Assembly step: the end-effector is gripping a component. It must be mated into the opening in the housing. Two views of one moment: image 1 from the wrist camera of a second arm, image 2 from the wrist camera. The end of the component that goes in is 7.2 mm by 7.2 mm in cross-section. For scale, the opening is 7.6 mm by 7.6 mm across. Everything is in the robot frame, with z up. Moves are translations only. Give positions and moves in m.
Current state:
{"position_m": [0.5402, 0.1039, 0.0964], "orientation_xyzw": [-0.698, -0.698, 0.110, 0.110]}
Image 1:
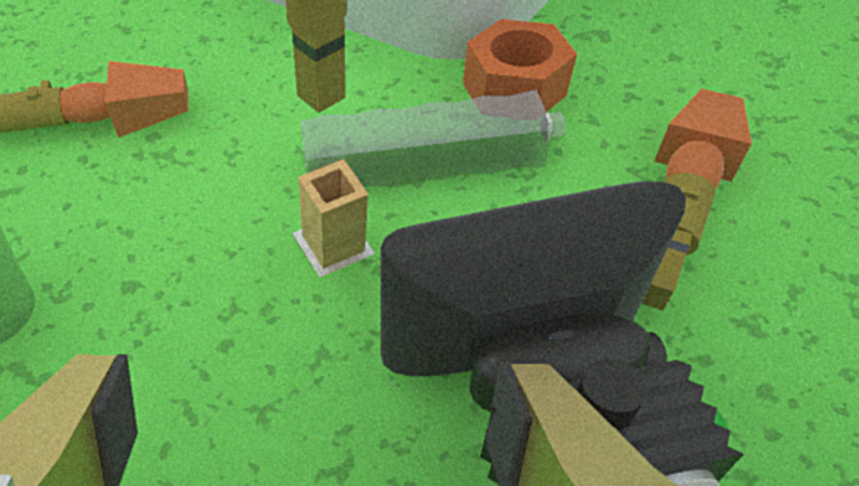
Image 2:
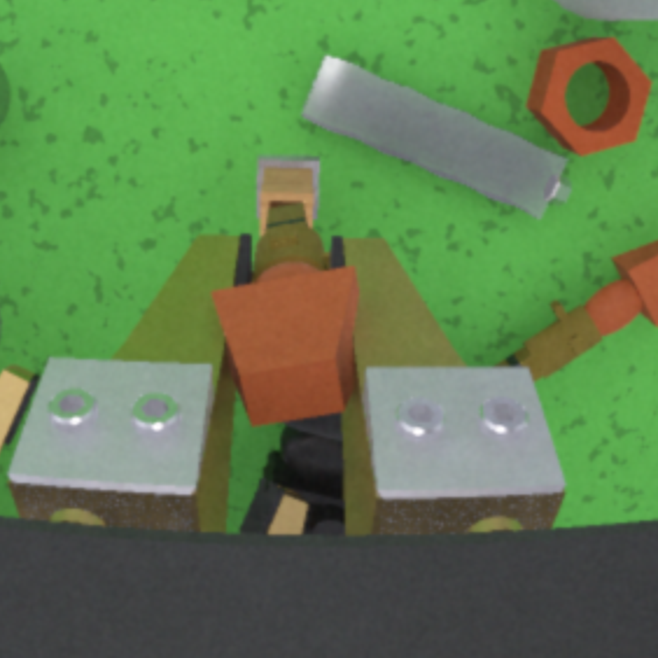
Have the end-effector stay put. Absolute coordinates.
[0.5402, 0.1039, 0.0964]
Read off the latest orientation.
[-0.698, -0.698, 0.110, 0.110]
